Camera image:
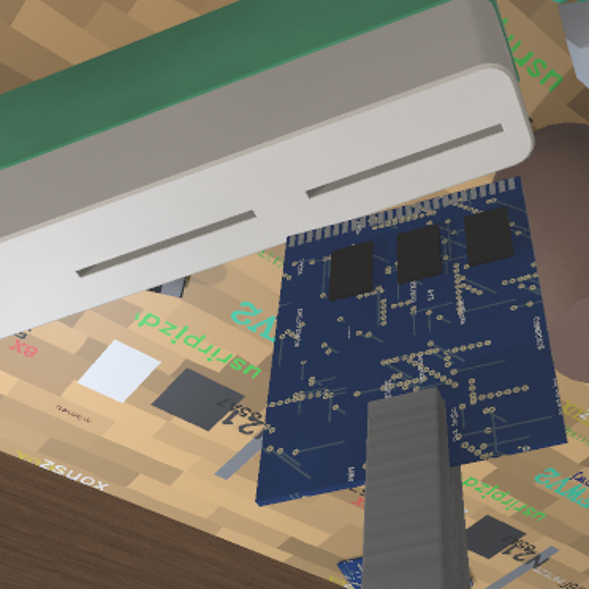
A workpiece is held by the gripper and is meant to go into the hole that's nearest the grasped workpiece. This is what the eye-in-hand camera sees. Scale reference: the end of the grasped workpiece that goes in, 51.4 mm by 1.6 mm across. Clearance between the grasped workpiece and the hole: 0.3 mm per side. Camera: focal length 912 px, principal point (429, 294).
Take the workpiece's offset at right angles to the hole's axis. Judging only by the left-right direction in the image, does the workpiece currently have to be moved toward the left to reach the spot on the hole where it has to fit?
No
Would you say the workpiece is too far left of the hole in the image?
Yes
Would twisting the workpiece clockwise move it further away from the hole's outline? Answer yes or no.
Yes
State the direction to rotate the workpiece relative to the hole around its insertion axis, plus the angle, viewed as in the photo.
counterclockwise, 3°
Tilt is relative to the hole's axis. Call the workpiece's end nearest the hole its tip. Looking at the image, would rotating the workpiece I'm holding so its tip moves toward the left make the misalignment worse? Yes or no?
No
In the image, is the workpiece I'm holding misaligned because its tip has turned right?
Yes
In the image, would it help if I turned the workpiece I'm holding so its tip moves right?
No
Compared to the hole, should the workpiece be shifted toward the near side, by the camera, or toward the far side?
Toward the far side, 12.2 mm.
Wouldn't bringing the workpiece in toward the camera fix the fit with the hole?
No
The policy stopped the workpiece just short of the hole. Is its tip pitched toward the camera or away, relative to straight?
Its tip is pitched toward the camera.
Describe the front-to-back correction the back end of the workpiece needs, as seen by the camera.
Leaning toward the camera
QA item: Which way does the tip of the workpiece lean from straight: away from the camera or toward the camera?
The tip leans 3° toward the camera.
